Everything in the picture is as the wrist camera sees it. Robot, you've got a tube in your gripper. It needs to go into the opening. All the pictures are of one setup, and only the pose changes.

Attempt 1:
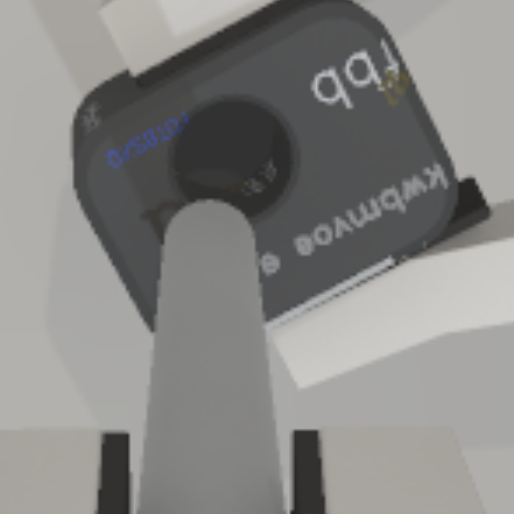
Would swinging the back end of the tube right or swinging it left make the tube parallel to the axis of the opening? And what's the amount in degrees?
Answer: Right, 4°
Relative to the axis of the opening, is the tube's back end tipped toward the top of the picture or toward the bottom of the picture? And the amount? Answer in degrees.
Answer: 0°
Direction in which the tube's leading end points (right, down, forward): [0.00, -0.34, 0.94]

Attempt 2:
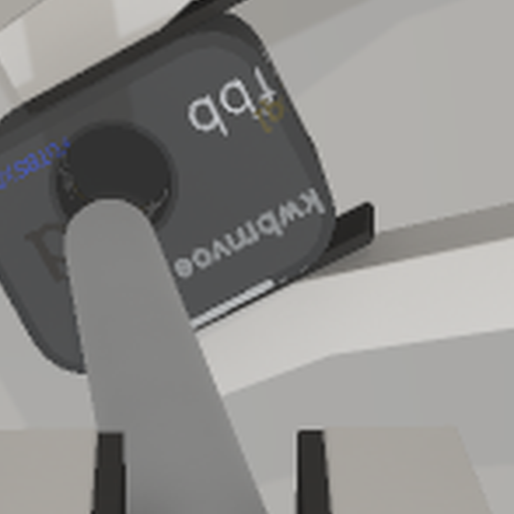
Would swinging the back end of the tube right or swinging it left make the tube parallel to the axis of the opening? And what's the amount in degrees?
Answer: Left, 6°
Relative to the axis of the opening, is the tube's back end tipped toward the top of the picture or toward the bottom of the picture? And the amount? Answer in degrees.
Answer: 0°
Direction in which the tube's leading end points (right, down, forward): [-0.09, -0.34, 0.94]
